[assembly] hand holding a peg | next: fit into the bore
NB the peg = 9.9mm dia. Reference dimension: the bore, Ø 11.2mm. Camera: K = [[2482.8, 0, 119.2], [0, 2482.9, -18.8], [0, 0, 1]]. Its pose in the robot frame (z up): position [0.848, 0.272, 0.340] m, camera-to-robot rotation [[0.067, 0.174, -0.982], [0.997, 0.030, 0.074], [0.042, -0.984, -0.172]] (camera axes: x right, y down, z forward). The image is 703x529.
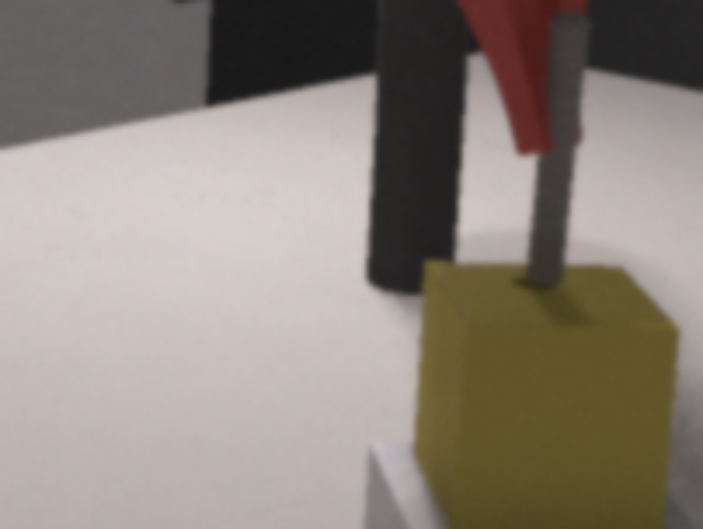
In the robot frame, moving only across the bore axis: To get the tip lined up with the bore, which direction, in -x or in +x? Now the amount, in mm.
Can't tell exactly from this view: somewhere between 5.0 mm -x and 6.0 mm +x. I'd look again from closer, or from another side.
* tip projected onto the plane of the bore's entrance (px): (543, 286)
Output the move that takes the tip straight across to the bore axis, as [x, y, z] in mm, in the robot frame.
[-2.3, -2.3, 0.0]
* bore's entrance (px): (532, 283)
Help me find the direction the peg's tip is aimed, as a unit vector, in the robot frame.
[-0.11, 0.00, -0.99]
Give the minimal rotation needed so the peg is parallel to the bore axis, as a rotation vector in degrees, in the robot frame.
[0, -6, 0]
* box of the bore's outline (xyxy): [511, 277, 553, 289]
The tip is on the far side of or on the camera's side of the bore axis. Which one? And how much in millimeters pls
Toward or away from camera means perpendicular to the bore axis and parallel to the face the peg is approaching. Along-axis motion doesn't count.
Unclear from this view: probably between 8.0 mm to the camera's side and 7.0 mm to the far side. I'd look again from closer, or from another side.
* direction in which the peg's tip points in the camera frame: [-0.05, 0.96, 0.28]
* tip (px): (543, 284)
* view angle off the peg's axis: 68°
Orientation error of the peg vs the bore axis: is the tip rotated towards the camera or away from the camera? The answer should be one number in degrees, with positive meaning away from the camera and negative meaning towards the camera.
6
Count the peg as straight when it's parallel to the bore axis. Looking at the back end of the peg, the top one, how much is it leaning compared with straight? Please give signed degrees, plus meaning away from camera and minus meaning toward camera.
-6°
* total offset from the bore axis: 3.3 mm
